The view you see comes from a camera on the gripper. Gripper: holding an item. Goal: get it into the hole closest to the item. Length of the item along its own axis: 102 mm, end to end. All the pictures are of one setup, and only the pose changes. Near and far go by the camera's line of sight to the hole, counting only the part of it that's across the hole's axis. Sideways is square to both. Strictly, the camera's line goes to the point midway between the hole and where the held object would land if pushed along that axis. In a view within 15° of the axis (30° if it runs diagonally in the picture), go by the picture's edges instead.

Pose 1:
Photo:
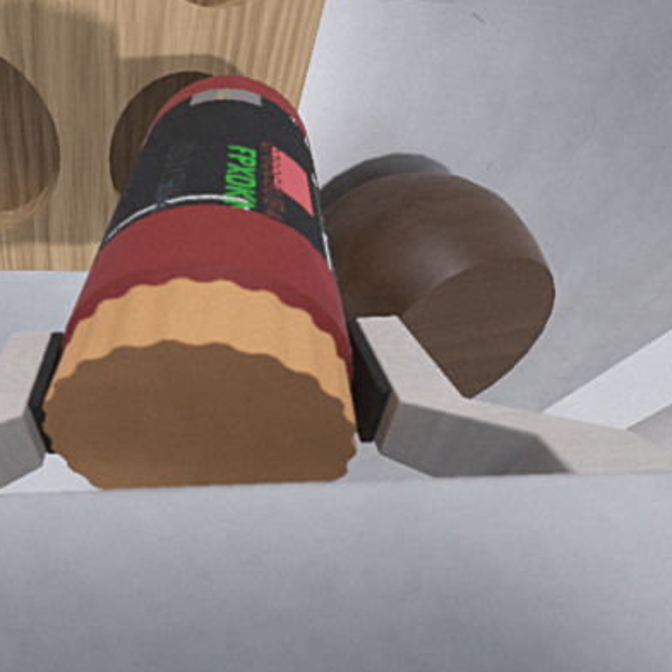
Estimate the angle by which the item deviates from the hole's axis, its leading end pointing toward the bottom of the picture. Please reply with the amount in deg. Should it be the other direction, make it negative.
-7.8
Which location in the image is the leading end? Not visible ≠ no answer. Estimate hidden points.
[225, 169]

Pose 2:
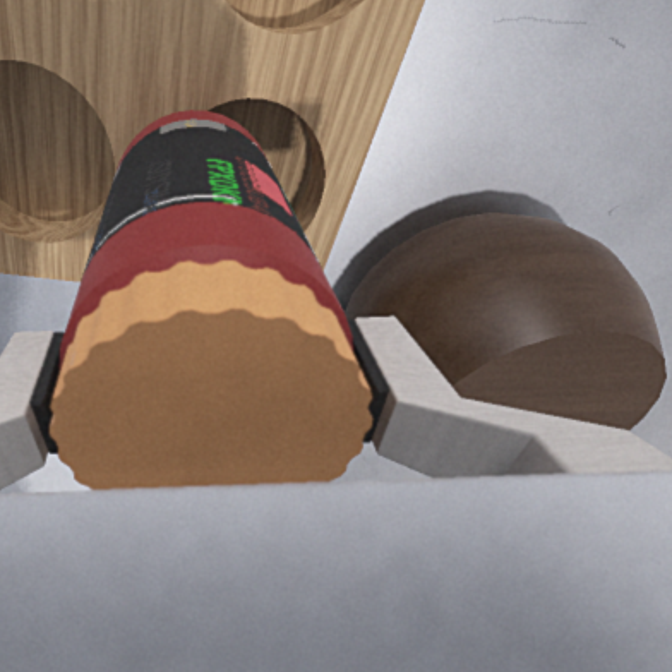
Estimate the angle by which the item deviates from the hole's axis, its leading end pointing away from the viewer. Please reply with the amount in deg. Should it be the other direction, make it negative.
0.0
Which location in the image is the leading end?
[193, 198]

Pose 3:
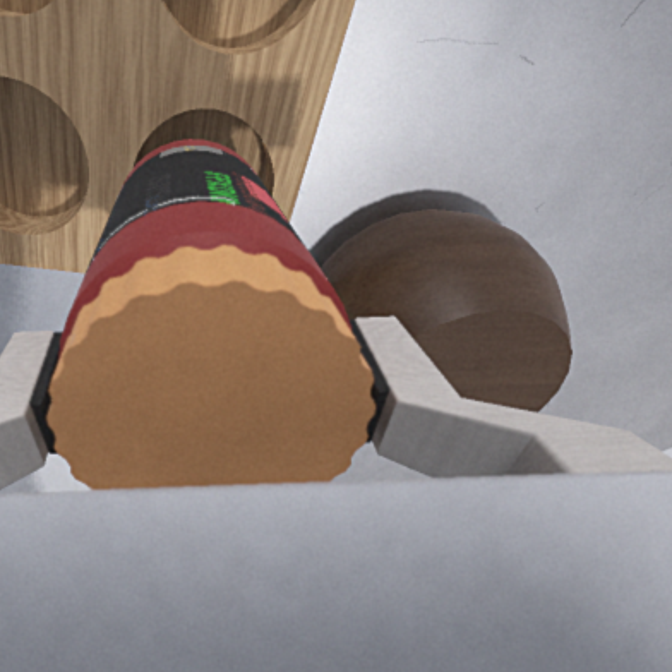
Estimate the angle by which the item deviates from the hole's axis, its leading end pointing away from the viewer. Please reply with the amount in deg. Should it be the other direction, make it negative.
+5.6
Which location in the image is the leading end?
[192, 223]

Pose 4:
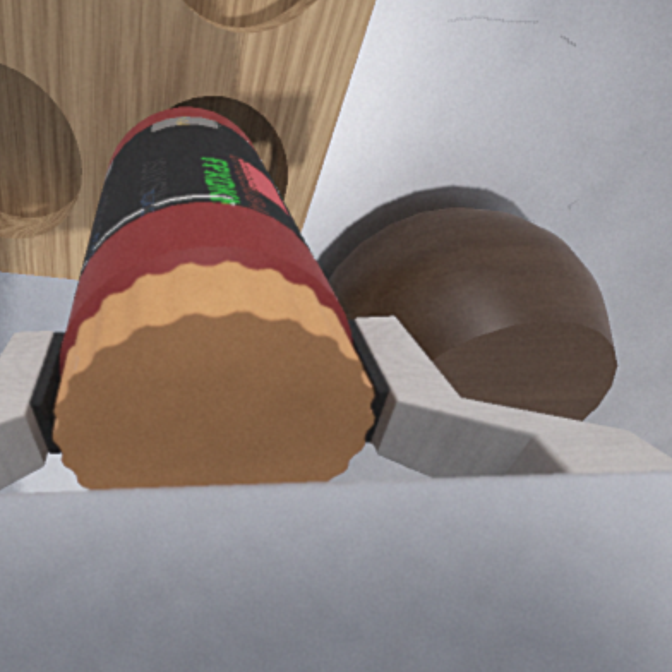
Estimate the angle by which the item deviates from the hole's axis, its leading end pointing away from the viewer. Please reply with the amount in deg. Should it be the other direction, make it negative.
-0.5
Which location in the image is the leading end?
[184, 195]

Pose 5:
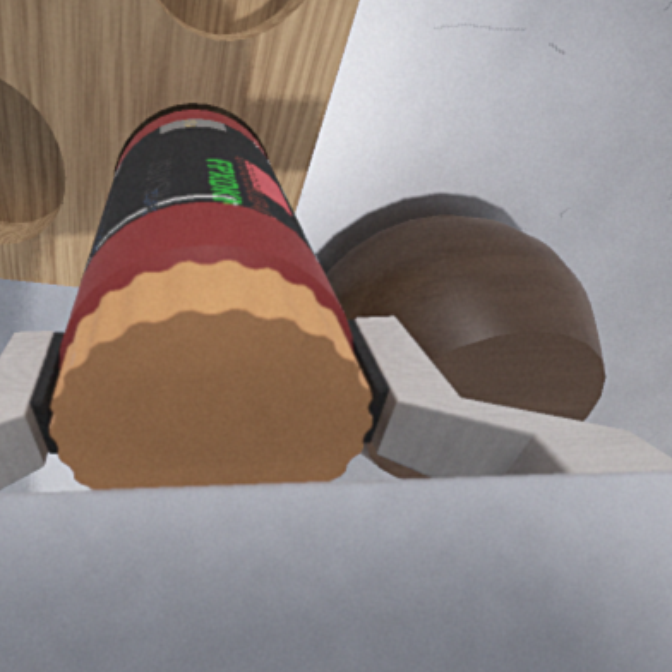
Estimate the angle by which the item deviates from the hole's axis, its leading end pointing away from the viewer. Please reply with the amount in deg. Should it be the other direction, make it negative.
0.0
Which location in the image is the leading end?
[193, 197]

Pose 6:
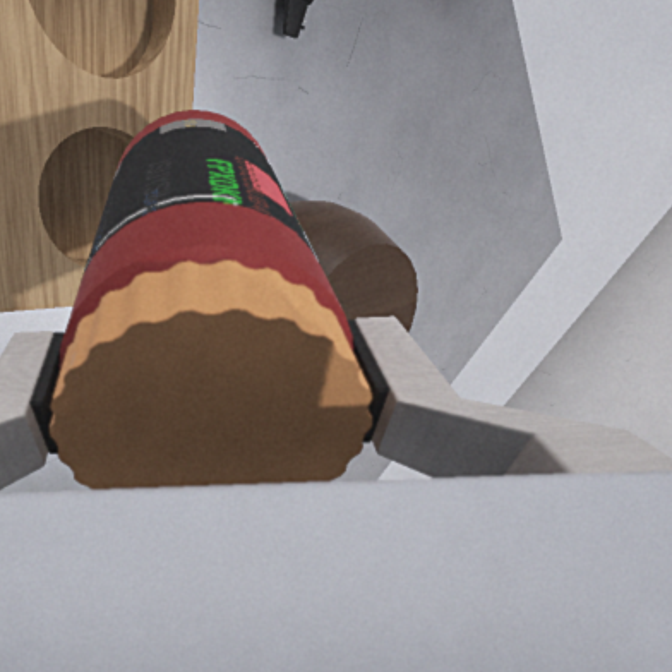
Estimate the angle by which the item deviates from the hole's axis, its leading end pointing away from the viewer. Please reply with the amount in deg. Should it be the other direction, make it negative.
+23.9
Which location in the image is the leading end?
[193, 197]

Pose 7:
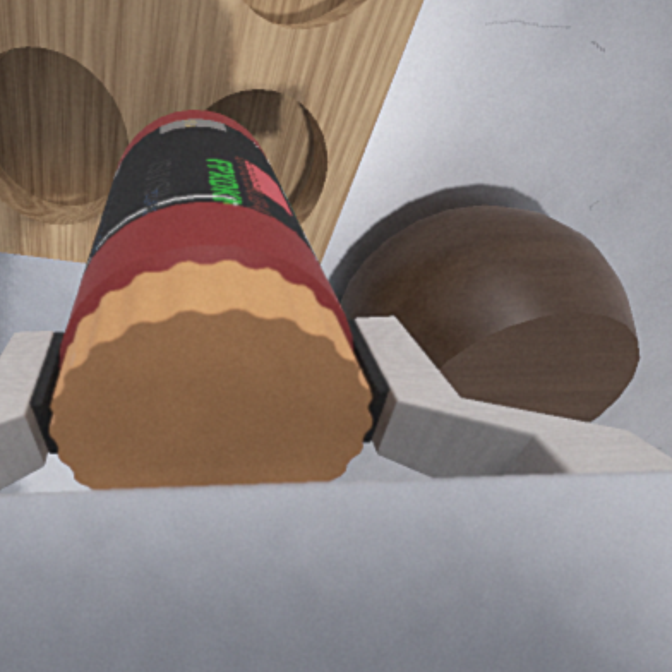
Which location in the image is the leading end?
[193, 197]

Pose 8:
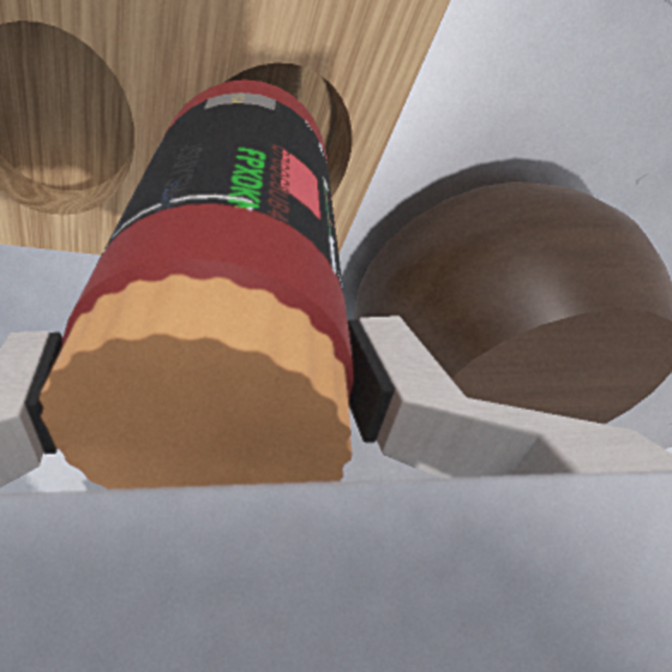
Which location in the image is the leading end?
[240, 173]
